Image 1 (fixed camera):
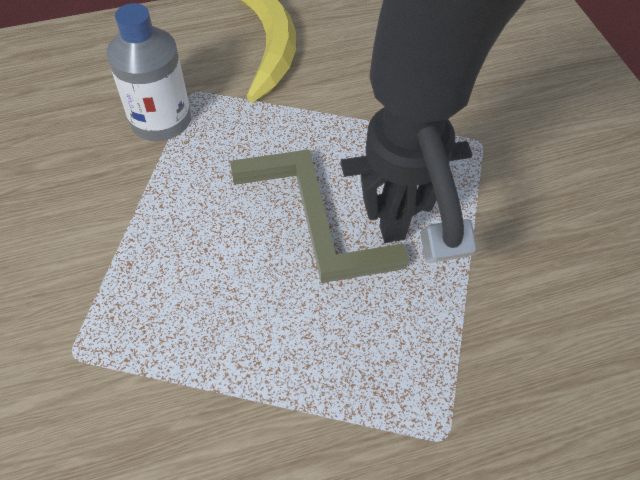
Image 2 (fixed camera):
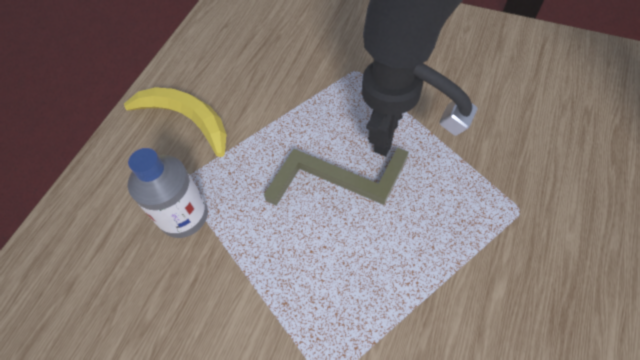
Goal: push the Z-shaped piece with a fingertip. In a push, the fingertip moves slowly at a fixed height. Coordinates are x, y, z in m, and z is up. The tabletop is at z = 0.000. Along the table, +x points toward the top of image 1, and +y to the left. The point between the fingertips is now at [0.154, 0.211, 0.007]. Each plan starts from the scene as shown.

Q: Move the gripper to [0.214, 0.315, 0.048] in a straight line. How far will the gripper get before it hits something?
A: All the way

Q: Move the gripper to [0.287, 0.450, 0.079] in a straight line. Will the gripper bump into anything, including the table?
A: Yes.

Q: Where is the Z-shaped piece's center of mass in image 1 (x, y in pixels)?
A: [314, 212]

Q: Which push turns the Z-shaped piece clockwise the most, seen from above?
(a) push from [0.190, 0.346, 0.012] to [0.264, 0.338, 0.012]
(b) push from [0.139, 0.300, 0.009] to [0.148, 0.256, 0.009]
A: (a)

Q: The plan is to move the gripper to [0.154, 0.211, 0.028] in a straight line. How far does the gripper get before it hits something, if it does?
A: All the way

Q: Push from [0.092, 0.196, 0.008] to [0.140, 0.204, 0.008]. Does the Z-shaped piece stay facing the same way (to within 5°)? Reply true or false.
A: false

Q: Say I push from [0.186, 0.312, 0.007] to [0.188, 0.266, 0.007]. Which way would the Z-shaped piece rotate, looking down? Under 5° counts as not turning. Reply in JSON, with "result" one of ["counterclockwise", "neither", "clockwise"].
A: {"result": "clockwise"}

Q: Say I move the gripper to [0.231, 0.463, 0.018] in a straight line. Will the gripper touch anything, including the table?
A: Yes

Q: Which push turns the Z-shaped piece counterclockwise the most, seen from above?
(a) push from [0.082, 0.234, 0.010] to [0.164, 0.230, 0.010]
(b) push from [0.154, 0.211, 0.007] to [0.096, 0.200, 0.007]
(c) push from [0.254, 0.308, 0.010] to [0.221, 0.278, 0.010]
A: (a)

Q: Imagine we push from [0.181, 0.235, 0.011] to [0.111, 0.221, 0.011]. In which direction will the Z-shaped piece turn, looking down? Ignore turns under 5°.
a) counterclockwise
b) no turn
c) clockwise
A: c

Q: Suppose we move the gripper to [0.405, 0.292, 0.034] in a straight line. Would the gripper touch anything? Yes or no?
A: No
